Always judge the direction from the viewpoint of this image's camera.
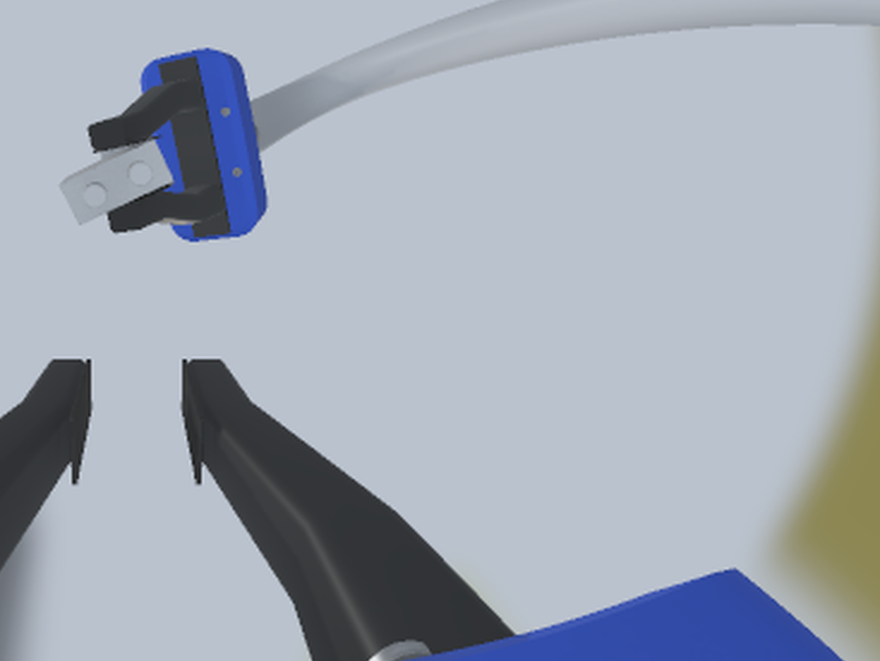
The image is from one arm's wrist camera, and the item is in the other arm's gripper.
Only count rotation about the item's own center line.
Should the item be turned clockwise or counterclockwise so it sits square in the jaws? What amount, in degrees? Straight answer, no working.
Clockwise, 13.2°
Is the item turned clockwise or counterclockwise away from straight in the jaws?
Counterclockwise
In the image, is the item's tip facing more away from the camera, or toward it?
Toward
